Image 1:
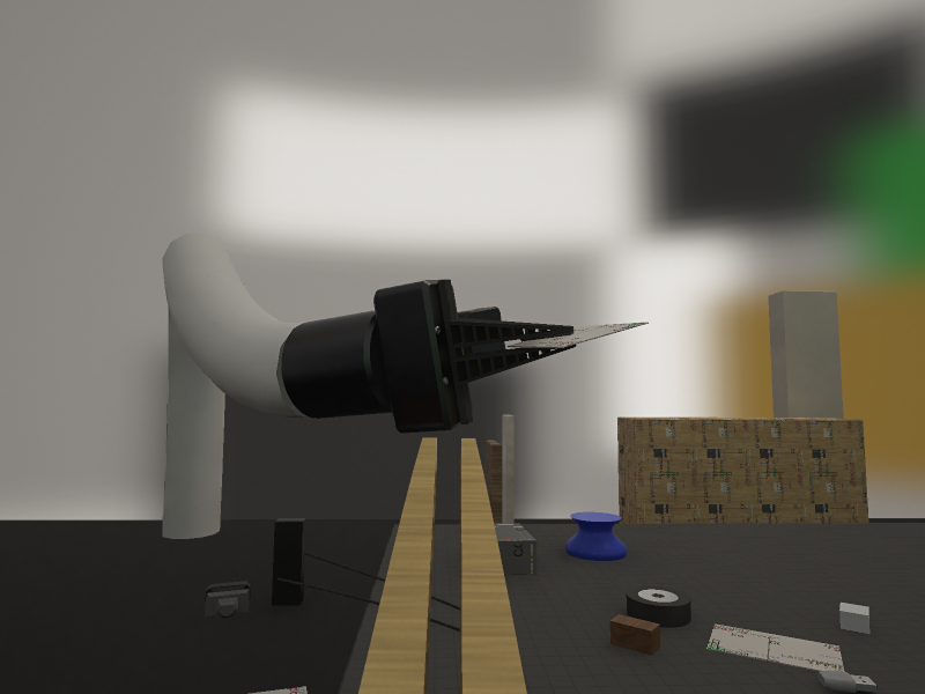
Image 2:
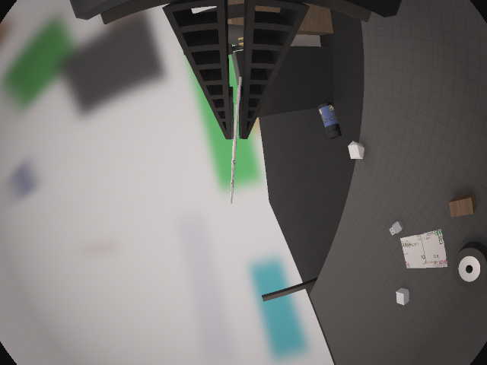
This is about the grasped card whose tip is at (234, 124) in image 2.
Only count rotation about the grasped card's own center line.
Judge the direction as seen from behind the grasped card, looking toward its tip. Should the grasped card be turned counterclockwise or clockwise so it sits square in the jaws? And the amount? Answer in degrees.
5° counterclockwise
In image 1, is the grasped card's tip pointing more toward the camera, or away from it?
Toward
